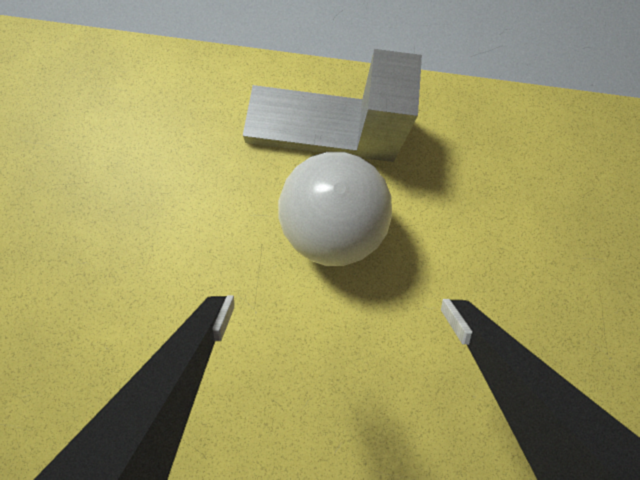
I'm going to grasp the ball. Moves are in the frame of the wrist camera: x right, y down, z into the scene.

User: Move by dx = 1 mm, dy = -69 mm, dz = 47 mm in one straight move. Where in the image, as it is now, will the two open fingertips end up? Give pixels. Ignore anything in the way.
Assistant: (262, 138) and (409, 142)

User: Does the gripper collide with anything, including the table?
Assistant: No

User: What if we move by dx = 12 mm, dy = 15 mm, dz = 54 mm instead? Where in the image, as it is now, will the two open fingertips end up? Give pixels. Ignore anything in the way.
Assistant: (286, 311) and (428, 313)

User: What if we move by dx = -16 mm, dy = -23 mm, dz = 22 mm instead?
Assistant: (209, 233) and (384, 237)

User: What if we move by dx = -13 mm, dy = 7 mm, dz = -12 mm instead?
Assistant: (183, 331) and (414, 333)

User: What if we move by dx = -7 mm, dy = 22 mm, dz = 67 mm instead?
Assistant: (253, 319) and (385, 321)

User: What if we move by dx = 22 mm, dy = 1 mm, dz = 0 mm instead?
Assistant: (298, 302) and (504, 305)

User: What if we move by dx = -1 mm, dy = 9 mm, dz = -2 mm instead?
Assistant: (229, 327) and (439, 330)

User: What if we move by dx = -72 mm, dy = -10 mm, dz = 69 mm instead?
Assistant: (134, 259) and (265, 262)
